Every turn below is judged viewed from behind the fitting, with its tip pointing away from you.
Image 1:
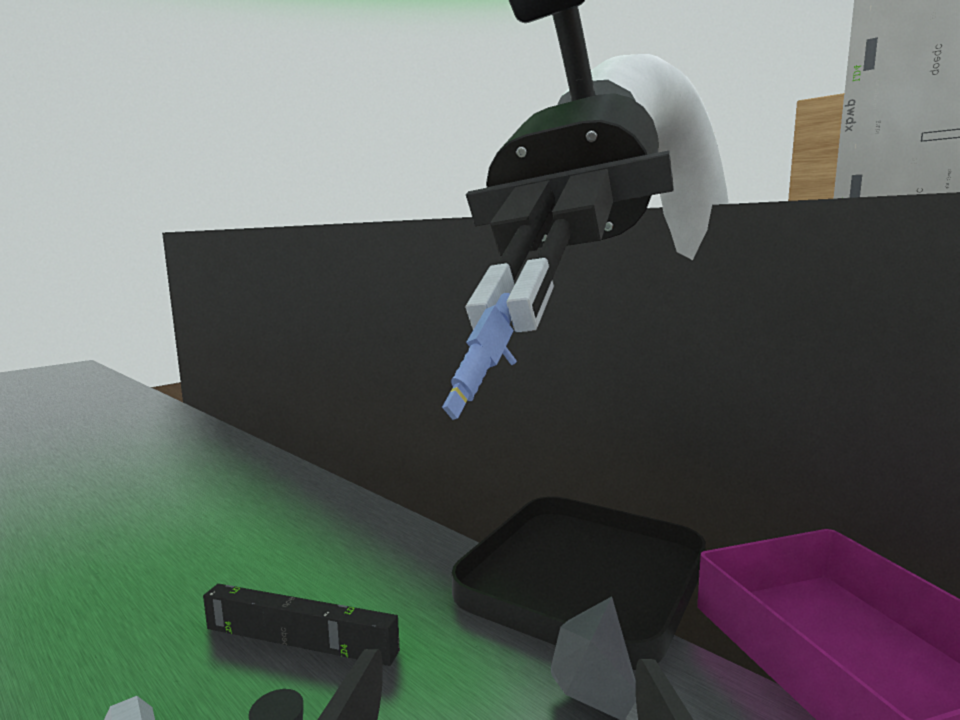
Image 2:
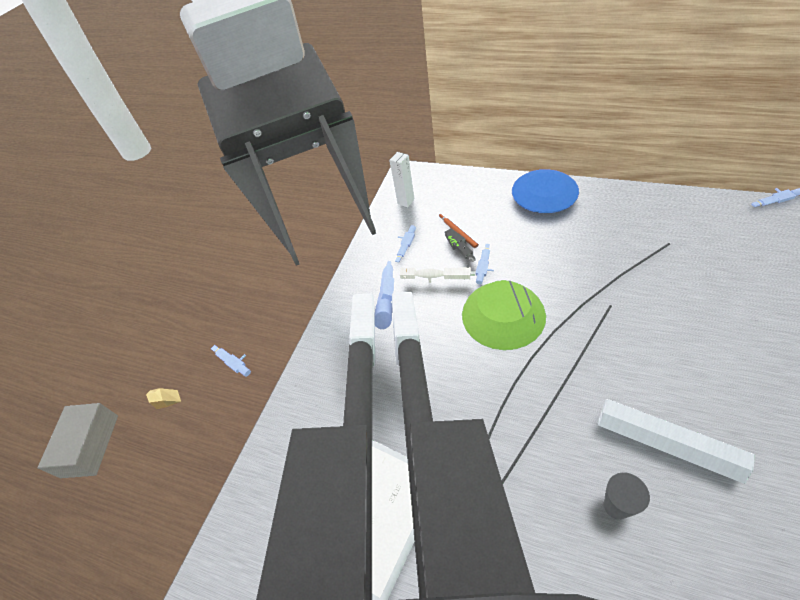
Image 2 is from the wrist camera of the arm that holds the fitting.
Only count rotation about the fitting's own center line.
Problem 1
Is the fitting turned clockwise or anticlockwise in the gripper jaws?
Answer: Clockwise
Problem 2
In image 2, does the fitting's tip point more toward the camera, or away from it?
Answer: Away
